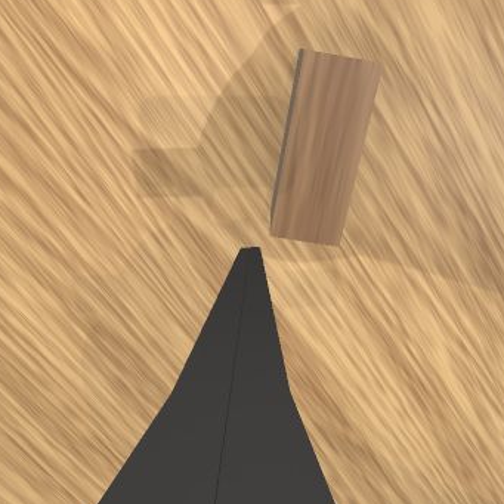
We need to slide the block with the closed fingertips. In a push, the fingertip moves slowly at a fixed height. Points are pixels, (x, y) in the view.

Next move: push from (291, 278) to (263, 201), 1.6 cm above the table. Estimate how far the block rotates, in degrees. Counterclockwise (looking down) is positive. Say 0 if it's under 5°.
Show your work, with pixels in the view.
In the view, it goes mostly up.
The center of mass is at (318, 145).
The push's line passes left of the center of mass.
Pushing up, left of the center of mass, turns it clockwise.
Answer: -14
